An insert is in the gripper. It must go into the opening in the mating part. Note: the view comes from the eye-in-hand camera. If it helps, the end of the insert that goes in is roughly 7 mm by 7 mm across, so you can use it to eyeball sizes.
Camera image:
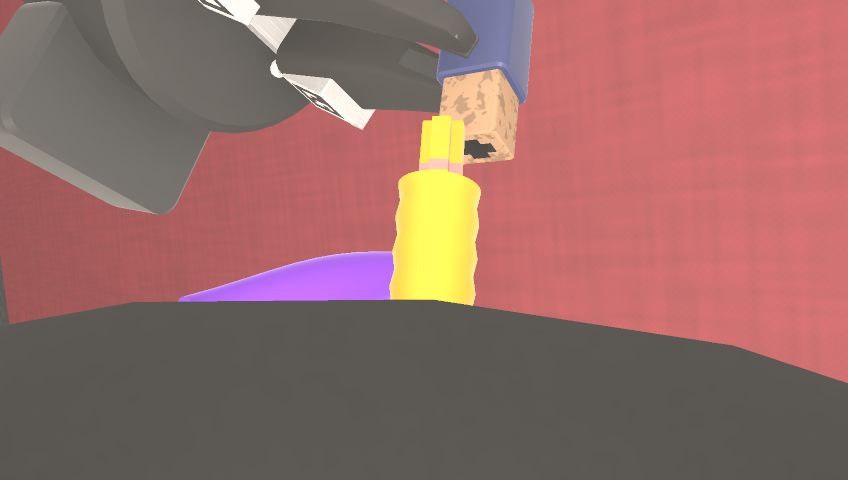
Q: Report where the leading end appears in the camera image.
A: [444, 124]
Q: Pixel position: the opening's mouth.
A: [475, 149]
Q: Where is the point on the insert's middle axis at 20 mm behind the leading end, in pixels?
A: [436, 237]
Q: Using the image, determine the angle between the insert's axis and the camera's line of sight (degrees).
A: 65
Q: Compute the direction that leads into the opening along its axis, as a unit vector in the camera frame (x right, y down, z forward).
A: [0.12, -0.94, 0.31]
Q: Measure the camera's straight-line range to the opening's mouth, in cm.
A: 11.4 cm
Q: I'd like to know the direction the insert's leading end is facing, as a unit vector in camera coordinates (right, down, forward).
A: [0.07, -0.97, 0.24]
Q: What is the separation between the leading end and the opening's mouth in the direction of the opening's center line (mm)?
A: 1
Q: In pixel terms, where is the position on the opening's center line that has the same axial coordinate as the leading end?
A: [474, 155]
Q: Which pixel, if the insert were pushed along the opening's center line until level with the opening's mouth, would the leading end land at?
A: [445, 117]
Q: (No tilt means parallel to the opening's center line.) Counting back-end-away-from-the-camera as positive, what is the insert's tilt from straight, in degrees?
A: 5 degrees
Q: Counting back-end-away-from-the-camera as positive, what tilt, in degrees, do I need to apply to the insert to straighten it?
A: -5 degrees
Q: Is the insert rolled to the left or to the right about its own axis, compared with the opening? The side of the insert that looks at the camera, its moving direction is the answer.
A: Right
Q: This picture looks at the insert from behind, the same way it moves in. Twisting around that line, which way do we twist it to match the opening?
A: Counterclockwise.
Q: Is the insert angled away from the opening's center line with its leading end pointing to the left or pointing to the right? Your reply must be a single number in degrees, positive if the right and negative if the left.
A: -3
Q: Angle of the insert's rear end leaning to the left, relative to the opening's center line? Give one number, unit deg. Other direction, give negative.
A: -3
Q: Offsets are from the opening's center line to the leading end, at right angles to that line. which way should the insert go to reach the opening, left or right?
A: right
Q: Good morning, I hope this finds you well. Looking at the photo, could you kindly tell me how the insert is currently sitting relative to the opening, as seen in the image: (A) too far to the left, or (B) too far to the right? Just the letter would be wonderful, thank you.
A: A
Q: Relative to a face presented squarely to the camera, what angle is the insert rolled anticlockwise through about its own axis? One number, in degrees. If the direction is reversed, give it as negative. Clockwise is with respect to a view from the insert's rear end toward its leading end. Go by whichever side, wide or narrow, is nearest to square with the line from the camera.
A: 9
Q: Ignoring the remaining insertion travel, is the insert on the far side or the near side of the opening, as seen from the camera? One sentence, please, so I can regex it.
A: It is on the near side.
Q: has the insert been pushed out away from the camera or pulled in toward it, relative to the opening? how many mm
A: pulled in toward the camera, 11 mm
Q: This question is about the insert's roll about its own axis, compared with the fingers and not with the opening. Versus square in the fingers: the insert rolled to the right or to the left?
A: Left
